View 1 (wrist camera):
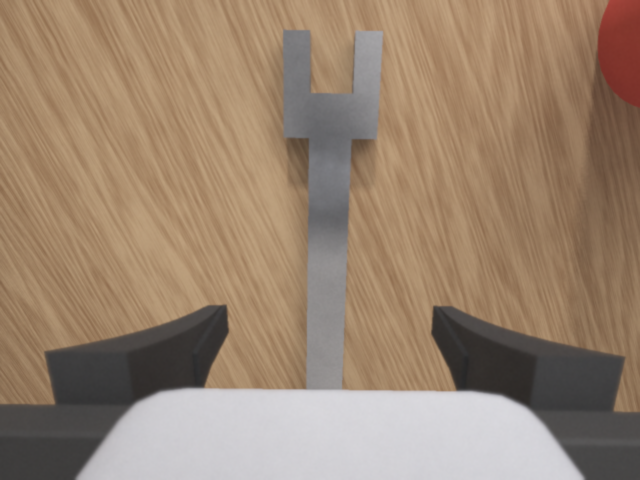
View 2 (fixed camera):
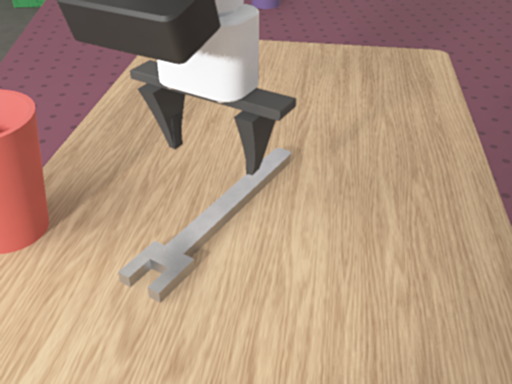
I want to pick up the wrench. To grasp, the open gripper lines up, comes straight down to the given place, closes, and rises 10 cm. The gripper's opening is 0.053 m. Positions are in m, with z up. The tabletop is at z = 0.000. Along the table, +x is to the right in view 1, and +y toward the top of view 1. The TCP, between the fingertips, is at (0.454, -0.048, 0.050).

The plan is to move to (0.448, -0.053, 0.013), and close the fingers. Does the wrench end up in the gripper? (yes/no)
no
